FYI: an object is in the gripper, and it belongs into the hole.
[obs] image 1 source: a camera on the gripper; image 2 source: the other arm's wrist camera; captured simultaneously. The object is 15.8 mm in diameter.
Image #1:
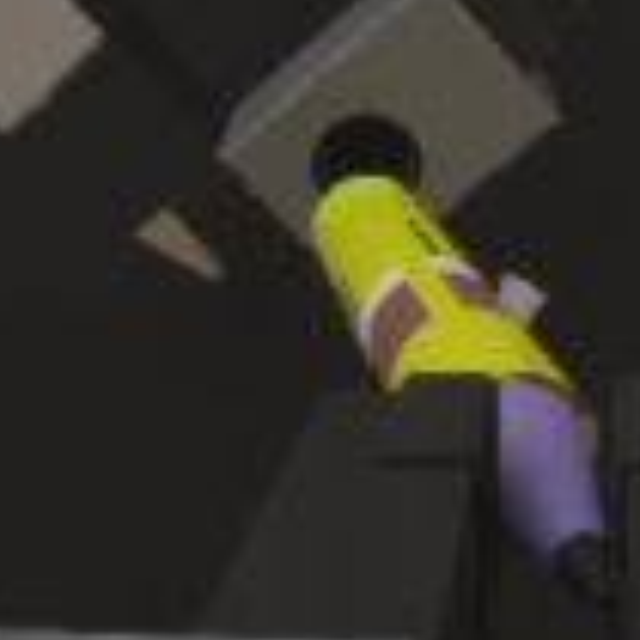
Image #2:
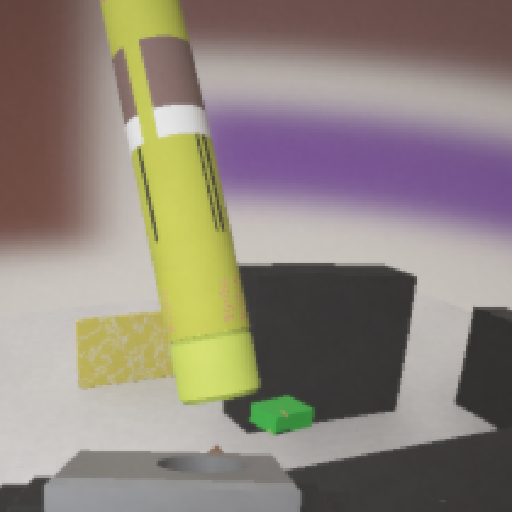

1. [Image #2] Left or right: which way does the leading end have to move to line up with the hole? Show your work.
Leading end at [220, 397], hole at [201, 464]
Gap along the axis ≈ 12.3 mm
Pushed straight in, it lands at [218, 460]
Its miss has a component of 16.3 px right
Scale that way ≈ 5.22 px/mm
Offset = 16.3 / 5.22 = 3.1 mm
Final answer: Left

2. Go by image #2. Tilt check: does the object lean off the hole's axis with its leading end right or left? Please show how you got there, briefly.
Leading end at [220, 397]
50 mm back along its center line: [171, 150]
If it were straight, that would be at [228, 145]
The difference has a component of 56.2 px left
At about 5.22 px/mm, that's 56.2 / 5.22 = 10.8 mm
Its back end leans asin(10.8 / 50) = 12° that way, so its leading end points right
Final answer: Right

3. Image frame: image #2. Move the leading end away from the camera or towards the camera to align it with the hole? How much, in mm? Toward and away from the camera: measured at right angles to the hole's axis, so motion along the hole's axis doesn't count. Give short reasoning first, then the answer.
Image #2: leading end at [220, 397], hole at [201, 464]
Image #1: leading end at [366, 227], hole at [366, 167]
Let g be the gap along the axis, d the offset away from image #2's camera, and s the offset to the right in image #2
s ≈ 3.1 mm
In image #2 it looks 12.9 mm out along the axis: 0.98 g + 0.18 d = 12.9
In image #1 it looks 0.6 mm across the axis (right is positive): 0.69 d - 0.72 s = 0.6
Solving: g = 12.4 mm, d = 4.1 mm
Final answer: 4.1 mm towards

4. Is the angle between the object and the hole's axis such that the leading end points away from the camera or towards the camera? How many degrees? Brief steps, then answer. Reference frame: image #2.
If it were straight, the object would be seen about 86° from end-on
It's seen about 86° from end-on
Its back end leans 86 - 86 = 0°
Final answer: 0°

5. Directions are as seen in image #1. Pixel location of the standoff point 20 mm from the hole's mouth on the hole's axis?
[363, 212]

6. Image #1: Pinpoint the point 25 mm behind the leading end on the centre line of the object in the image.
[393, 269]

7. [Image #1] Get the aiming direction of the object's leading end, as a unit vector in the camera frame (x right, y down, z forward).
[-0.28, -0.34, 0.90]

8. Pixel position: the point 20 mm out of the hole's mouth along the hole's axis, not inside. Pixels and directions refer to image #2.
[205, 357]

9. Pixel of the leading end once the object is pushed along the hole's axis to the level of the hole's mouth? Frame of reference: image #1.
[368, 198]
